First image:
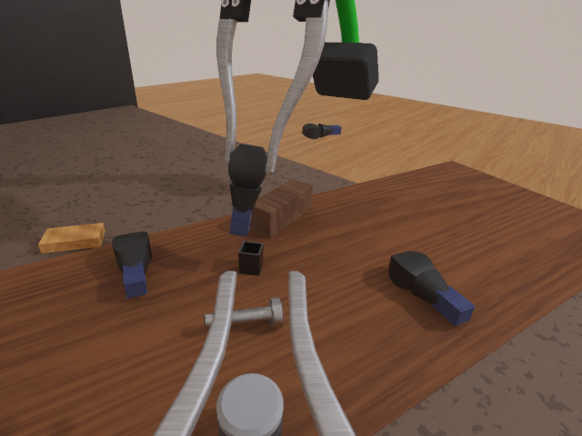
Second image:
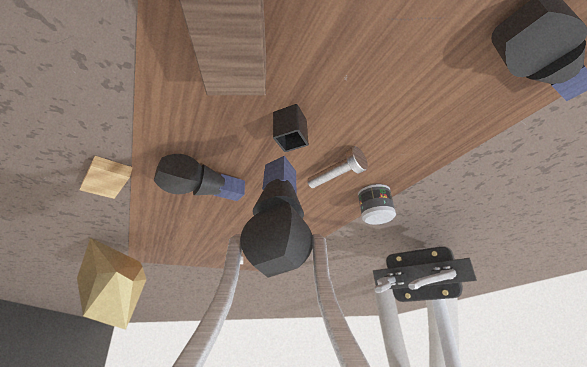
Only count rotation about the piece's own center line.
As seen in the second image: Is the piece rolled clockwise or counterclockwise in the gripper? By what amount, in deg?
30° counterclockwise
